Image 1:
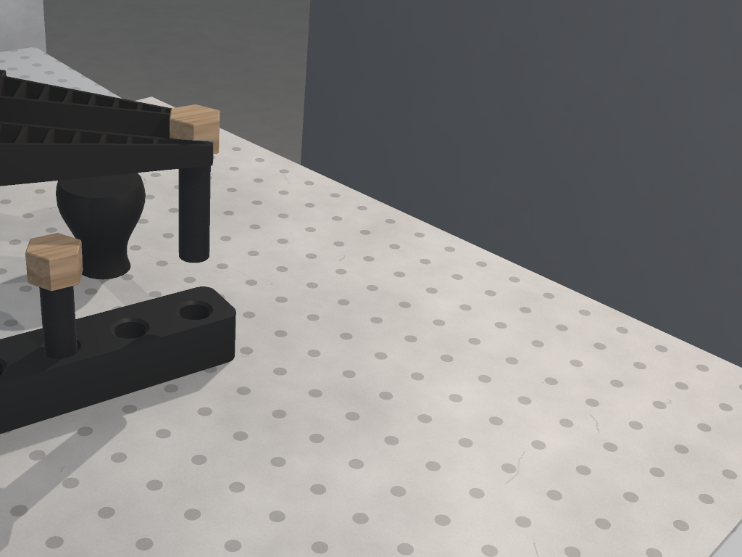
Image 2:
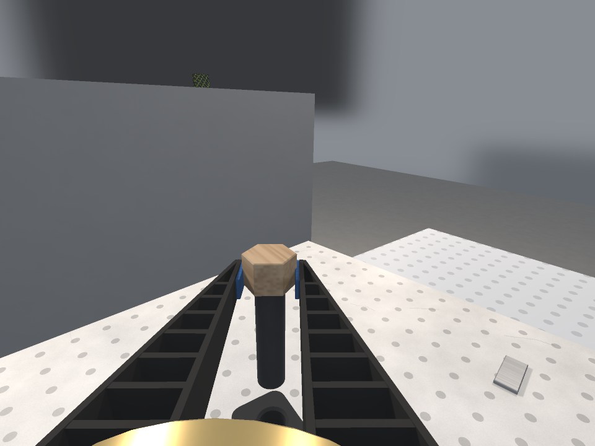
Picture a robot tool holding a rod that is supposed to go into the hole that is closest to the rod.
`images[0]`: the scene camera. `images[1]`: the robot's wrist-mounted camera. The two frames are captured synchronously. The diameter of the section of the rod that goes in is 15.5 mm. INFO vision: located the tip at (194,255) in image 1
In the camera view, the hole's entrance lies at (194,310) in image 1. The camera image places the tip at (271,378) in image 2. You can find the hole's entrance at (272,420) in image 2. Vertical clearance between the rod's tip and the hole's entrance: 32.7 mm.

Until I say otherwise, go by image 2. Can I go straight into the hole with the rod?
Yes. It's lined up and straight, so guide it straight in.
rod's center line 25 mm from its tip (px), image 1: (194,211)
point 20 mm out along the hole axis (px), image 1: (194,277)
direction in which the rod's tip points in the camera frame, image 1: [-0.09, 0.86, 0.50]
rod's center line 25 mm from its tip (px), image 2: (270,341)
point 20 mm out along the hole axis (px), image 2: (271,394)
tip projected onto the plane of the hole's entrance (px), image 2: (272,421)
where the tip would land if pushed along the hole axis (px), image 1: (193,310)
